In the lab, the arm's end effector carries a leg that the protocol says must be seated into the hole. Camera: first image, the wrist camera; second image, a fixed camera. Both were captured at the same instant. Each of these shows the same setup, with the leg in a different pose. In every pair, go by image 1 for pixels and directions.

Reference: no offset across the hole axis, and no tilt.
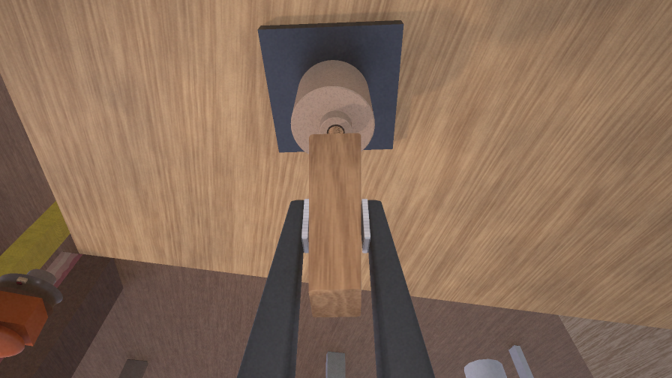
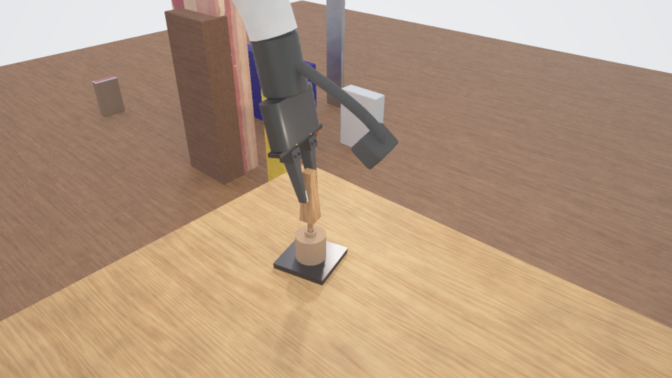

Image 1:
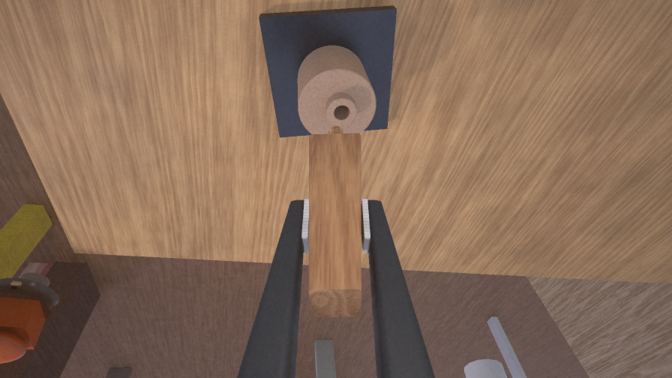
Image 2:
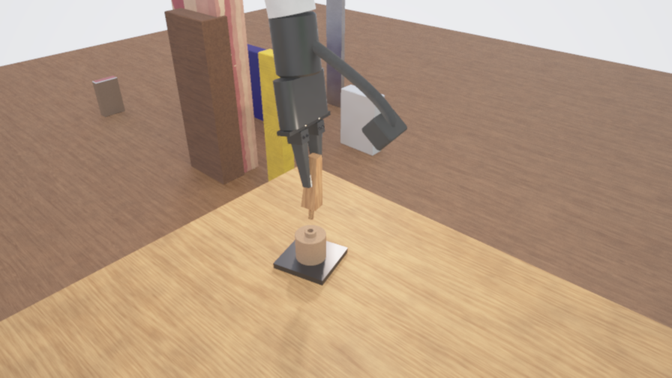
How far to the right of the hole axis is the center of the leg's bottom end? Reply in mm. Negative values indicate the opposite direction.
-5.3

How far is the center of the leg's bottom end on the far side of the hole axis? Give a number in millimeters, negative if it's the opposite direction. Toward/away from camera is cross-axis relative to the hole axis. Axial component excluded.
0.8
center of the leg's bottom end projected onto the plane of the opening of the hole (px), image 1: (332, 116)
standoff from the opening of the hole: 17.4 mm

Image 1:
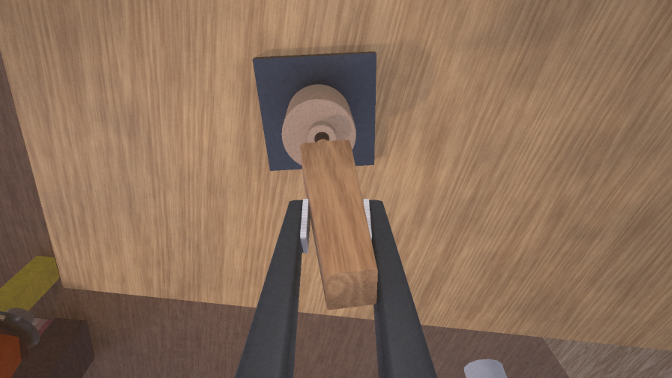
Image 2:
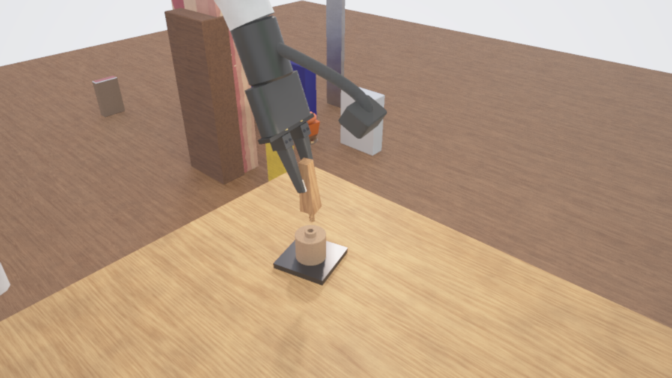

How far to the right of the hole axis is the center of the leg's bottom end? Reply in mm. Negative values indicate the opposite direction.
0.4

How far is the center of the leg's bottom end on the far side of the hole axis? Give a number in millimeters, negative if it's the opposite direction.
-3.5
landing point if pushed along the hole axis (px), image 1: (322, 133)
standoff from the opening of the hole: 18.6 mm

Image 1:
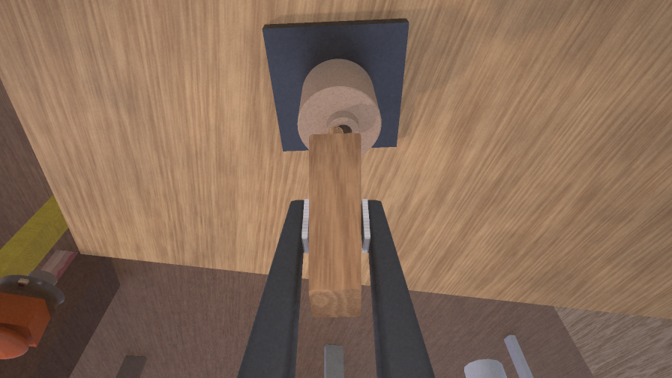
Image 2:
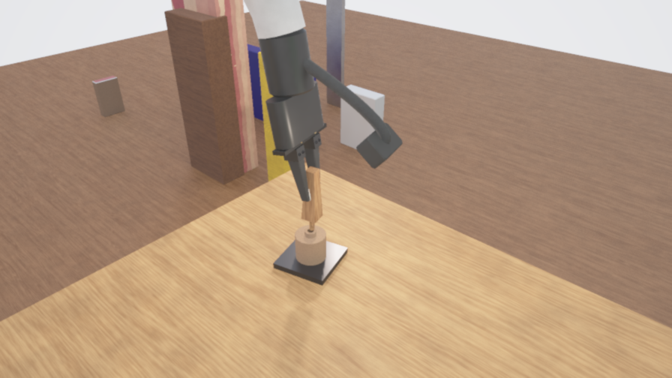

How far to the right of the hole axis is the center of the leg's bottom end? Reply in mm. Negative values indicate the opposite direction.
-3.7

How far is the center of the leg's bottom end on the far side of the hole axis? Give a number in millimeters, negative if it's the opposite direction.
-0.3
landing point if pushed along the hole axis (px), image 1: (335, 132)
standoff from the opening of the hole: 0.2 mm

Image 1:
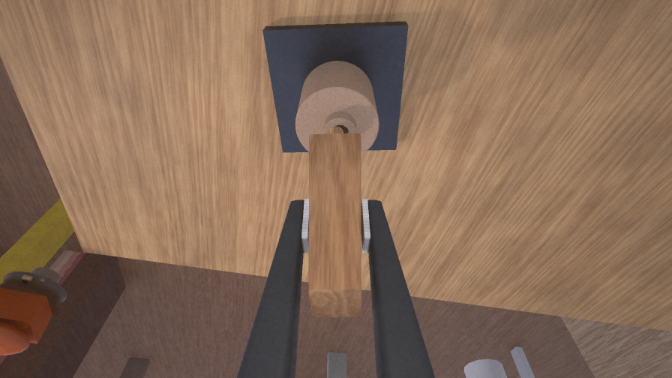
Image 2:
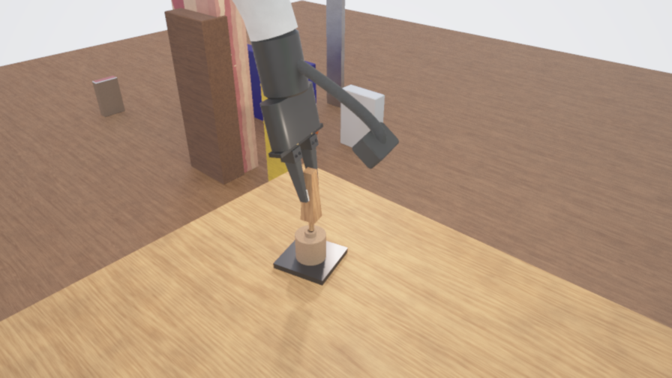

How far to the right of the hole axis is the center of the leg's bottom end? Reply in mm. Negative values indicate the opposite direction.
-2.2

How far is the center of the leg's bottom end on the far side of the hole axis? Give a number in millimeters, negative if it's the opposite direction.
-0.5
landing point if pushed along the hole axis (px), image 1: (335, 132)
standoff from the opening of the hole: 0.5 mm

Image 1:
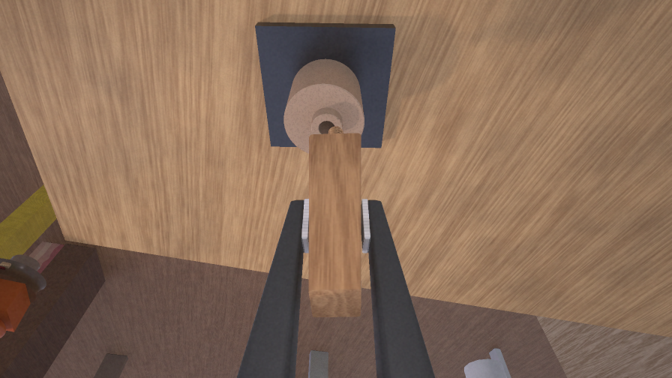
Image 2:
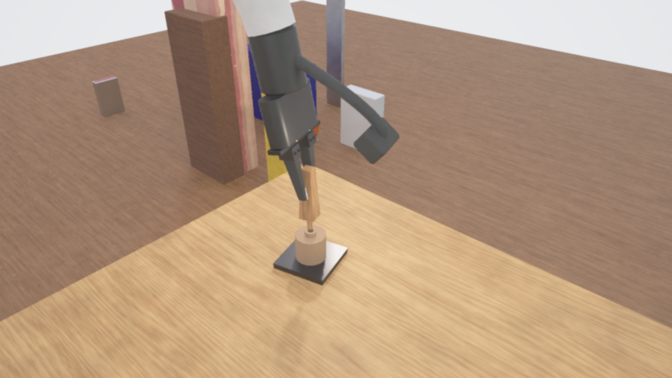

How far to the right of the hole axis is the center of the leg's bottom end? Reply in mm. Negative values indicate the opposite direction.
4.8

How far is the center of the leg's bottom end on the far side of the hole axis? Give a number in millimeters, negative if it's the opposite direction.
-2.0
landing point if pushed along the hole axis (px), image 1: (335, 125)
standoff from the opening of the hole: 7.7 mm
